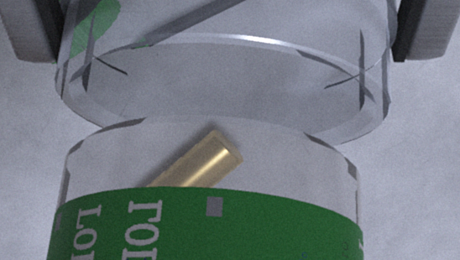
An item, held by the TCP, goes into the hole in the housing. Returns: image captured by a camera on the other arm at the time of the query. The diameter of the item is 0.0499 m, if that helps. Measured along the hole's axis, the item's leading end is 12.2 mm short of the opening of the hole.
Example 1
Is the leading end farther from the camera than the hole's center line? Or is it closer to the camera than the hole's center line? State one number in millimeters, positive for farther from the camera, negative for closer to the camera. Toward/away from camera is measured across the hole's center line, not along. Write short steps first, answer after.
Leading end at [213, 167], hole at [222, 108]
Gap along the axis ≈ 12.2 mm
Pushed straight in, it lands at [218, 102]
Its miss has a component of 6.1 px closer to the camera
Scale that way ≈ 1.89 px/mm
Offset = 6.1 / 1.89 = 3.2 mm
Final answer: -3.2

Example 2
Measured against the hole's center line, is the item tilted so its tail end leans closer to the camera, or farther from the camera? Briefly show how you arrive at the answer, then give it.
Leading end at [213, 167]
10 mm back along its center line: [209, 225]
If it were straight, that would be at [209, 226]
The difference has a component of 0.8 px closer to the camera
At about 1.08 px/mm, that's 0.8 / 1.08 = 0.7 mm
Its tail end leans asin(0.7 / 10) = 4° that way, so its leading end points farther from the camera
Final answer: Closer
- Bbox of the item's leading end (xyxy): [79, 114, 347, 205]
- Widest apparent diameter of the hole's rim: 285 px
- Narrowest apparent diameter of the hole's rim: 99 px
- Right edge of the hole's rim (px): [361, 118]
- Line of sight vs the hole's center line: 70 degrees
